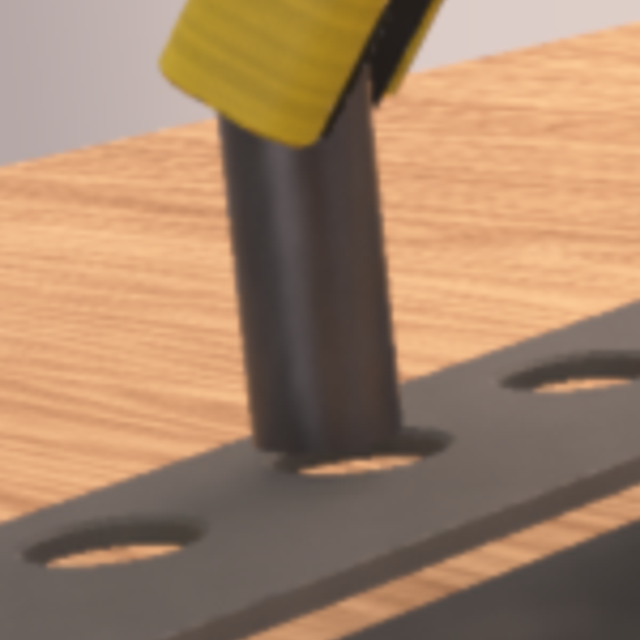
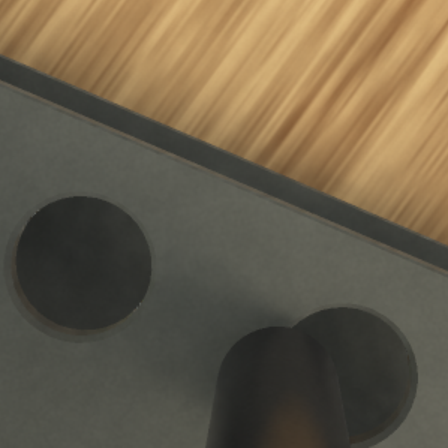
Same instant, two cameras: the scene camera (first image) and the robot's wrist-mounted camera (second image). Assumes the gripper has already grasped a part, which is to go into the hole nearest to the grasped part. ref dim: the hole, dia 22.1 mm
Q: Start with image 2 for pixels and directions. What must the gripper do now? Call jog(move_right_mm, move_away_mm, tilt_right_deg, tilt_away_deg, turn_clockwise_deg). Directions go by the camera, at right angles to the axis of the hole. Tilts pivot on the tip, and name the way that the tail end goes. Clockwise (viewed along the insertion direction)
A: jog(10.1, 1.3, 0, 0, 0)
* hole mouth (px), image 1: (358,450)
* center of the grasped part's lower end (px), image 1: (327,435)
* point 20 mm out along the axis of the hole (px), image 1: (342,292)
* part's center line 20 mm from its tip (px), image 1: (310,274)
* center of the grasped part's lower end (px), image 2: (277,386)
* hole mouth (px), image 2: (342,378)
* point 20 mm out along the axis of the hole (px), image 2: (351,428)
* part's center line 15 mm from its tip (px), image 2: (277,424)
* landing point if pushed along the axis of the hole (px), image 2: (277,376)
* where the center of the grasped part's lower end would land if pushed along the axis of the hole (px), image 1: (331,470)
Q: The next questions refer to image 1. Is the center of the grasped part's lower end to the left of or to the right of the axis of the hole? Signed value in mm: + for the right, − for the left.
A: -3.6
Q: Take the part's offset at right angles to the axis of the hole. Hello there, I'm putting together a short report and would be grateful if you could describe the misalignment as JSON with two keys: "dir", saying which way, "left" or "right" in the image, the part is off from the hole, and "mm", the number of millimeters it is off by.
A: {"dir": "left", "mm": 3.6}
